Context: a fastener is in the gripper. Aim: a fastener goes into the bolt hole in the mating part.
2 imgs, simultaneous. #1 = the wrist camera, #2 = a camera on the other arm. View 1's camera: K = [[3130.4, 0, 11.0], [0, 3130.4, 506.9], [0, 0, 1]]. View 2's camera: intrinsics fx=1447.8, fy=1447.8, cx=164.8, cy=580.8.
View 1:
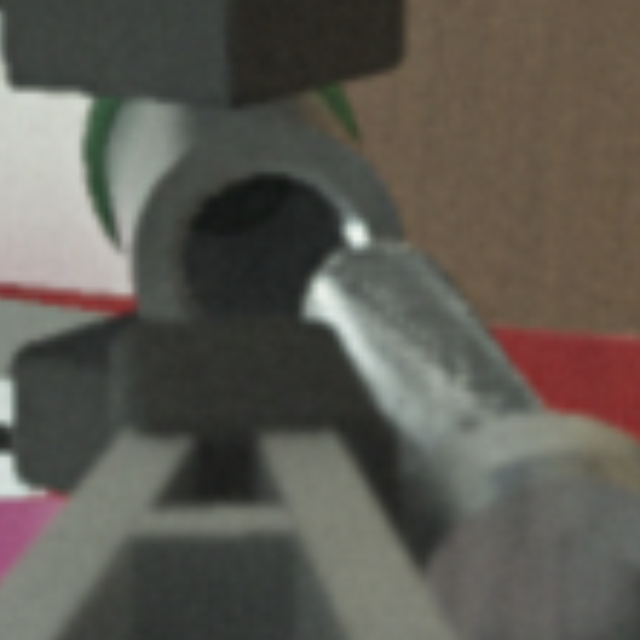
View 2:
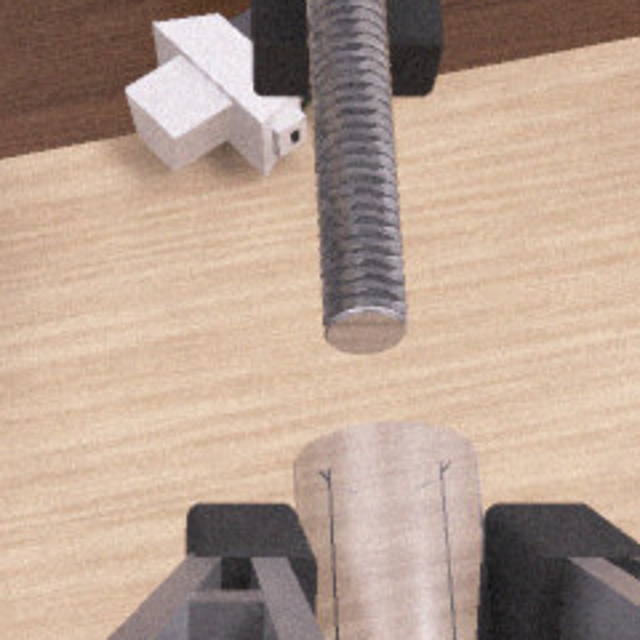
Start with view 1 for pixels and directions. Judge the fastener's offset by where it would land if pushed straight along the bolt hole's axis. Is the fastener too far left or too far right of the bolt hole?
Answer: right
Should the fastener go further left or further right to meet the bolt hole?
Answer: left
